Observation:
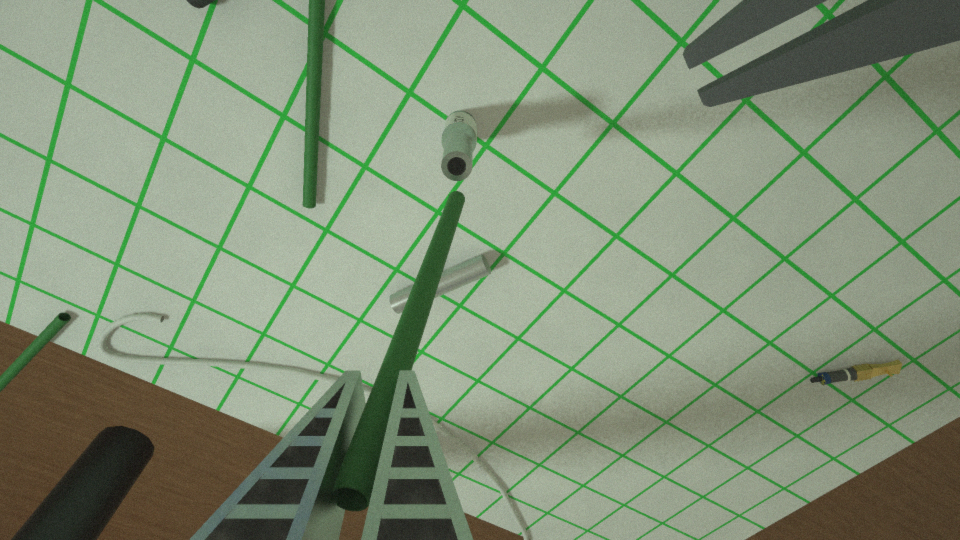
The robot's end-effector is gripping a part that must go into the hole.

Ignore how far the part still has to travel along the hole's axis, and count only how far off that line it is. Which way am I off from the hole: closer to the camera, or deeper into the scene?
Deeper into the scene.
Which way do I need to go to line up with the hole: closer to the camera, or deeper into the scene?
Closer to the camera.
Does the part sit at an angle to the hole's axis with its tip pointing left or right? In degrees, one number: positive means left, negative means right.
-6
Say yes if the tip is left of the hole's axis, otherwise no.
No
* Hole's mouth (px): [456, 166]
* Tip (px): [456, 198]
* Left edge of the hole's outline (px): [447, 165]
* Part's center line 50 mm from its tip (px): [438, 251]
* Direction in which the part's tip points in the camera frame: [0.11, -0.50, 0.86]
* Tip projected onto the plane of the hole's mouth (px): [457, 193]
